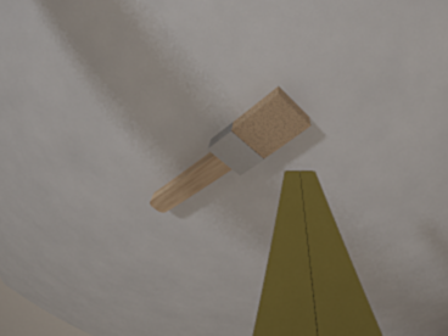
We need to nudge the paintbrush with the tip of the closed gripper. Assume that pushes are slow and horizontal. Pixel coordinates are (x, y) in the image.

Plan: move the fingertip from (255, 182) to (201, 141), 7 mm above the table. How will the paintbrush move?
It slides, and turns counterclockwise by about 25° (seen from above).
